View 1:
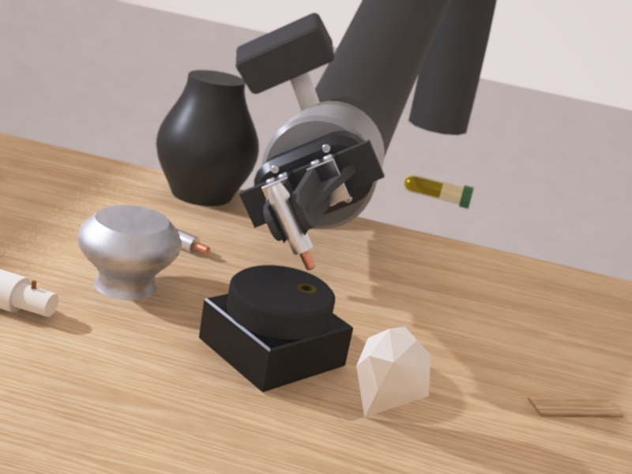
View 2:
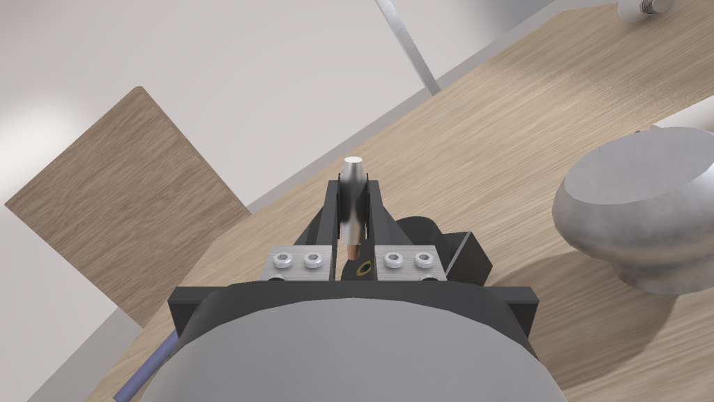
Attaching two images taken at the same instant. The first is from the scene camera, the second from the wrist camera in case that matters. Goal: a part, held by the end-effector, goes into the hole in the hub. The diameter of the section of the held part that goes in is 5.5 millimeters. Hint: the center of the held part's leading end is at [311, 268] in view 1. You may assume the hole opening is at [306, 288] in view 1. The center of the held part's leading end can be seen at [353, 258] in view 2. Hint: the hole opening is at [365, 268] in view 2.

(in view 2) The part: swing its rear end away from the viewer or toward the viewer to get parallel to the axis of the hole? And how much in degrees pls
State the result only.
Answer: 17° away
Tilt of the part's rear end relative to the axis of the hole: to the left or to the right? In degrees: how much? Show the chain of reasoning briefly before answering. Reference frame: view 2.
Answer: Tip at [353, 258]
30 mm back along its center line: [353, 200]
If it were straight, that would be at [314, 209]
The difference has a component of 35.0 px to the right
At about 2.3 px/mm, that's 35.0 / 2.3 = 15.2 mm
Its rear end leans asin(15.2 / 30) = 30° that way, so its tip points to the left
=> 30° right
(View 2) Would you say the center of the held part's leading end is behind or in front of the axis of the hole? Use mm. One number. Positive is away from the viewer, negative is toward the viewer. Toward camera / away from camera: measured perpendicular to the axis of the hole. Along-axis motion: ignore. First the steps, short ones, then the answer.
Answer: View 2: tip at [353, 258], hole at [365, 268]
View 1: tip at [311, 268], hole at [306, 288]
Let g be the gap along the axis, d the offset away from view 2's camera, and s the offset to the right in view 2
s ≈ -1.6 mm
In view 2 it looks 7.0 mm out along the axis: 0.89 g + 0.45 d = 7.0
In view 1 it looks 10.7 mm out along the axis: 0.9 g - 0.42 d - 0.12 s = 10.7
Solving: g = 9.8 mm, d = -3.9 mm
=> -3.9
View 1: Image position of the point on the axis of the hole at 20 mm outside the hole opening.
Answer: [313, 254]
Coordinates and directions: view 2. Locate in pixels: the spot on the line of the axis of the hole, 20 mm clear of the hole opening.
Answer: [341, 237]
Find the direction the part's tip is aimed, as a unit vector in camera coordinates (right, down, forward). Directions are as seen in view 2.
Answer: [0.00, 0.89, 0.45]
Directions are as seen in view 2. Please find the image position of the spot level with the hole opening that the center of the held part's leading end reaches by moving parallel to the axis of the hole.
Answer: [365, 273]
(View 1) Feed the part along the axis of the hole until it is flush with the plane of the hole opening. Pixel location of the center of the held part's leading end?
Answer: [308, 285]
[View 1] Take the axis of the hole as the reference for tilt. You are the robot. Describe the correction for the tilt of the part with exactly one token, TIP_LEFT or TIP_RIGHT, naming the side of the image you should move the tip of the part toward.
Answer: TIP_LEFT
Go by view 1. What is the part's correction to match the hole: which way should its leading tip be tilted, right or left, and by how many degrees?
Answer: Left, 34 degrees
